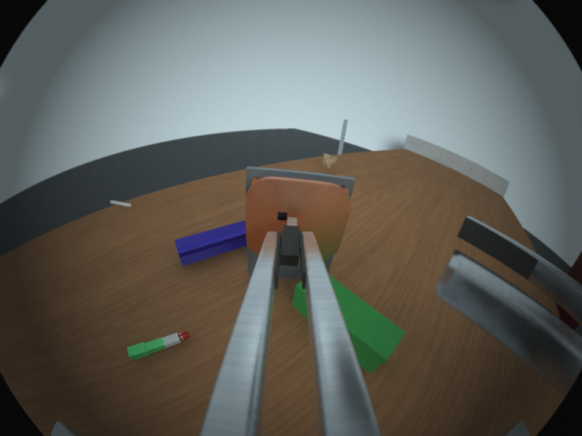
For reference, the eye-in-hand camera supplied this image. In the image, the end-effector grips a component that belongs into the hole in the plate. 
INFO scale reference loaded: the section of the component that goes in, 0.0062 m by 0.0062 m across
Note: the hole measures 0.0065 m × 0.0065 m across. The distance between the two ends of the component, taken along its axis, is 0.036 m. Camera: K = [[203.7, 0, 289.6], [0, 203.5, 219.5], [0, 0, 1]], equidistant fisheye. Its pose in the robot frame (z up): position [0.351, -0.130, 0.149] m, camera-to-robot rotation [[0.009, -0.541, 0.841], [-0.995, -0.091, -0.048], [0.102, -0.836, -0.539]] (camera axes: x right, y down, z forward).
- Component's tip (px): (292, 221)
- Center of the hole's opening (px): (282, 216)
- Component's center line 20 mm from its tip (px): (290, 240)
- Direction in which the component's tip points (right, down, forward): [0.05, -0.54, 0.84]
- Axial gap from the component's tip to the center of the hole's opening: 7.3 mm
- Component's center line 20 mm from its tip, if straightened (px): (292, 240)
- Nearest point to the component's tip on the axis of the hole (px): (281, 222)
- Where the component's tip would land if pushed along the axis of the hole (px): (292, 215)
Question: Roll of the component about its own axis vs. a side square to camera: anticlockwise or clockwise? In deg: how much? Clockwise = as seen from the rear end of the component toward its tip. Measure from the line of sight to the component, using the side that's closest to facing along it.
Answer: Unclear from this view: probably between 24 degrees clockwise and 7 degrees anticlockwise. I'd look again from closer, or from another side.
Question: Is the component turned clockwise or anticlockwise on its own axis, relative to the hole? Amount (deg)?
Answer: Can't tell exactly from this view: somewhere between 7 degrees clockwise and 24 degrees anticlockwise. A closer look or another angle would help.
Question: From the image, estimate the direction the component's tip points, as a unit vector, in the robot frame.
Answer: [1.00, -0.04, 0.00]
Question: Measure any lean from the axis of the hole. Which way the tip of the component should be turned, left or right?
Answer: It should be turned to the left.
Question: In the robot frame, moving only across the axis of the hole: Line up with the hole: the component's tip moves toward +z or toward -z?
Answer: -z
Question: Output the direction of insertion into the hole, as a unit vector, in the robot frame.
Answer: [1.00, 0.00, 0.00]
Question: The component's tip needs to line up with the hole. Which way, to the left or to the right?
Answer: Left
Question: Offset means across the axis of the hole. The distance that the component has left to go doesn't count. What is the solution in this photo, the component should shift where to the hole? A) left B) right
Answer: A
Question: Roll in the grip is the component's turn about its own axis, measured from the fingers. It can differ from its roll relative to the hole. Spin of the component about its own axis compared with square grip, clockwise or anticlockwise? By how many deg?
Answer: Can't tell exactly from this view: probably between 11 degrees clockwise and 19 degrees anticlockwise. A closer look or another angle would help.
